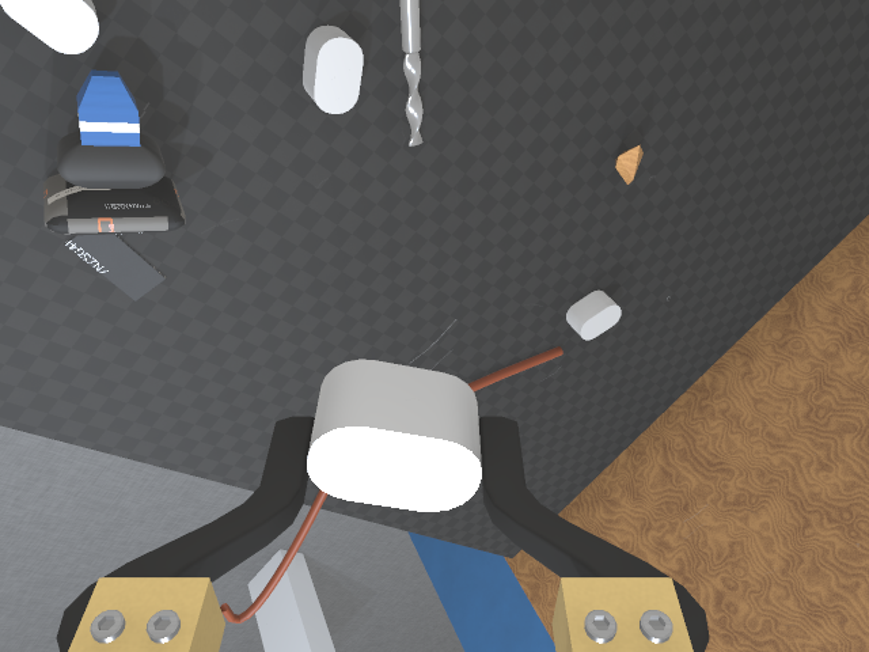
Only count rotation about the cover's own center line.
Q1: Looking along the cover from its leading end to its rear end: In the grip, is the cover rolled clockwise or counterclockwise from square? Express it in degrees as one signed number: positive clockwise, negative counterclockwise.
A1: -13

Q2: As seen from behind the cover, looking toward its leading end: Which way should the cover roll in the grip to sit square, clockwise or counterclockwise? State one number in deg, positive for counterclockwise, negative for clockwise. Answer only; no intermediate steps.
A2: +13

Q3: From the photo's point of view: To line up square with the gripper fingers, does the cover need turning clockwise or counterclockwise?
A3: Counterclockwise

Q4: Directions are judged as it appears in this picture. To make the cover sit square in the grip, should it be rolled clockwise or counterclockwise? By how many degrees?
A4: Counterclockwise, 13°
